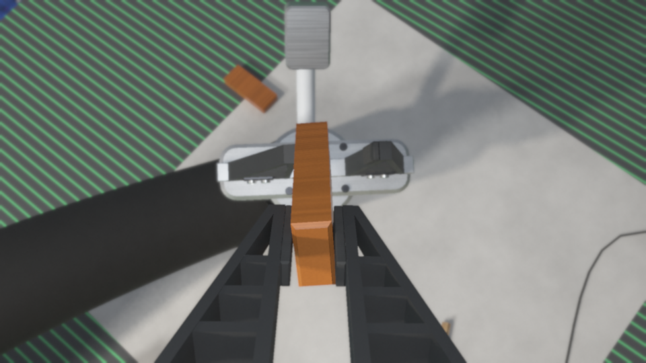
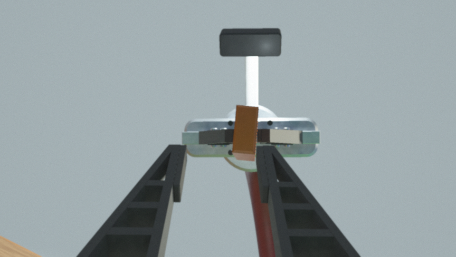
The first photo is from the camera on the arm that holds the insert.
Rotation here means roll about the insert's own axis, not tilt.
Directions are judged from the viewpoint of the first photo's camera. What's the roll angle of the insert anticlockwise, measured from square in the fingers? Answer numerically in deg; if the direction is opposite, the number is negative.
+5
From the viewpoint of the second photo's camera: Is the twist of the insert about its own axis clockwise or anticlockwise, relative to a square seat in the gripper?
Clockwise
